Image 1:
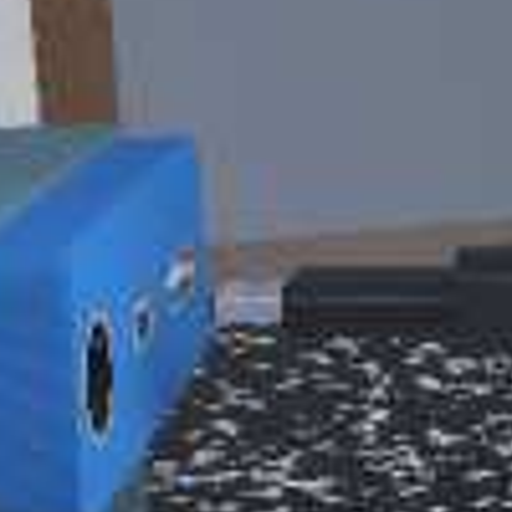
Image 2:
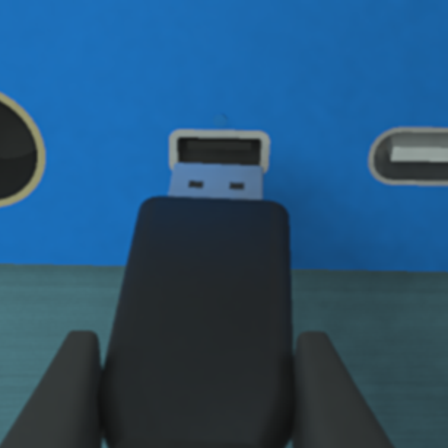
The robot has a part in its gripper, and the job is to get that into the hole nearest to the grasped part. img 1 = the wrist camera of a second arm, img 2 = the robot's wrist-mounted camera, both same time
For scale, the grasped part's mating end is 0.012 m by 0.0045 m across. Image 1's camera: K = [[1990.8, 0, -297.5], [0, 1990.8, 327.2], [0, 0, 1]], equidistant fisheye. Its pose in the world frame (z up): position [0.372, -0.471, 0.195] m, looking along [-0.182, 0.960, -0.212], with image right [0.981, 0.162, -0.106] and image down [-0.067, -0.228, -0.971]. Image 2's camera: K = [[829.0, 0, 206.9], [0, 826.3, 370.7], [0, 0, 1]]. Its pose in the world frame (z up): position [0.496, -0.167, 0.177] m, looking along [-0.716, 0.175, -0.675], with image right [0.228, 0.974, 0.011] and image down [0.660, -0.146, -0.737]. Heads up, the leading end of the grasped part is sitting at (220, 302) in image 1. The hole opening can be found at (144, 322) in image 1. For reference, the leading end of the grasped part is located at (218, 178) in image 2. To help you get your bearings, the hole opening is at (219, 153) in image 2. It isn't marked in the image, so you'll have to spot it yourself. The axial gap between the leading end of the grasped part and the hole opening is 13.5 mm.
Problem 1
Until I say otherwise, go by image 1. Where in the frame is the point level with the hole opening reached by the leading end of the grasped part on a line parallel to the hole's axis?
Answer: (143, 303)

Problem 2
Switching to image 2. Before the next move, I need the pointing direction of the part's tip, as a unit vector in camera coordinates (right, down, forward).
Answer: [0.06, -0.67, 0.74]

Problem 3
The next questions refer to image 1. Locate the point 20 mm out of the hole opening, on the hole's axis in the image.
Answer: (259, 320)

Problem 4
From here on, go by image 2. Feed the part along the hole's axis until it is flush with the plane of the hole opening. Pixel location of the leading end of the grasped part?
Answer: (218, 132)

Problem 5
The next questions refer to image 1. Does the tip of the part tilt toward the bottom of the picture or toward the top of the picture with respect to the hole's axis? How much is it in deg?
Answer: 0 degrees

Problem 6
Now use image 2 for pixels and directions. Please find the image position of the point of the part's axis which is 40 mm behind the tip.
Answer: (199, 378)

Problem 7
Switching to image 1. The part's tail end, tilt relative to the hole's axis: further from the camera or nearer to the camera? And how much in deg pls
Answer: nearer, 2 degrees

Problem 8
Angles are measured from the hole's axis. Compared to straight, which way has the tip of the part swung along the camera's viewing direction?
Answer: Away from the camera

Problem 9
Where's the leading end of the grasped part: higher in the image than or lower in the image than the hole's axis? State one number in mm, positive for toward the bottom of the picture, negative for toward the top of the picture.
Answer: -3.2

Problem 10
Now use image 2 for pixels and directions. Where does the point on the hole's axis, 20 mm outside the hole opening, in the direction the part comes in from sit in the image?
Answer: (218, 225)

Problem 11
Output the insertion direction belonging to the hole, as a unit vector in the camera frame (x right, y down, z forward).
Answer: [0.02, -0.68, 0.74]

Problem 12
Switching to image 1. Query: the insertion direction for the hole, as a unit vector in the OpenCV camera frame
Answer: [-0.91, 0.01, 0.41]

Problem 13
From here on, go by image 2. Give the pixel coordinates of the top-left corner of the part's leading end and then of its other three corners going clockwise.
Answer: (173, 162), (263, 165), (261, 195), (174, 191)

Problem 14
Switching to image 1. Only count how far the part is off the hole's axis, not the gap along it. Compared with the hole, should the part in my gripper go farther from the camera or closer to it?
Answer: It should go farther from the camera.

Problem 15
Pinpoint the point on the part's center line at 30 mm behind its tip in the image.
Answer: (396, 301)

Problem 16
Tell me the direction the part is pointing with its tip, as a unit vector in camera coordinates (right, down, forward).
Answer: [-0.89, 0.00, 0.45]
